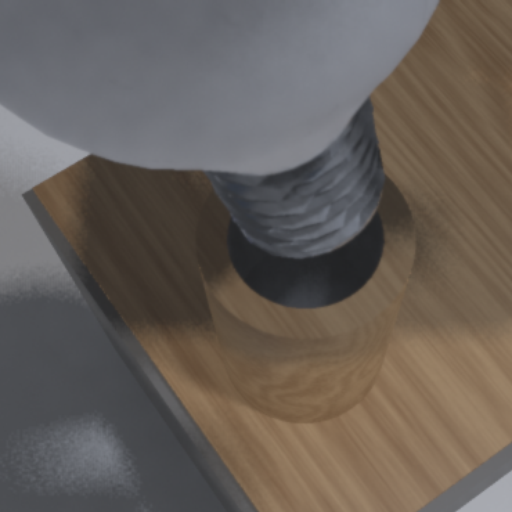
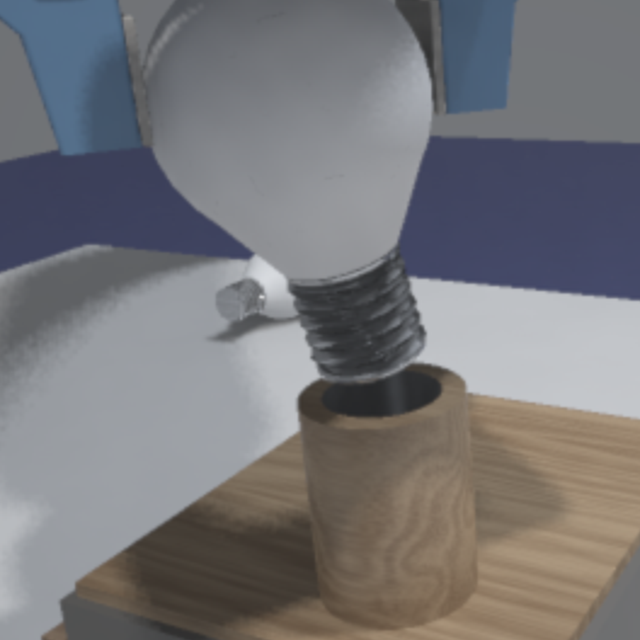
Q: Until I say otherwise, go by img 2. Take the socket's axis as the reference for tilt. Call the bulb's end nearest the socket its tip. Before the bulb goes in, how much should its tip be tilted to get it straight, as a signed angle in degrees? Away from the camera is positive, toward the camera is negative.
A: -7°
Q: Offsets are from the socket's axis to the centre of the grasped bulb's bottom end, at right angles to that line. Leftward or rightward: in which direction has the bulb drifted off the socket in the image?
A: Leftward
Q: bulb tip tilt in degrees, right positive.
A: 11
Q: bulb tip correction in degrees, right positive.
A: -11
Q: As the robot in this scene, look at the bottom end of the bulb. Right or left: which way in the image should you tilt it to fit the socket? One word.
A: left
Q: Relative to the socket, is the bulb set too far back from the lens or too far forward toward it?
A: Too far back from the lens, 2.8 mm.
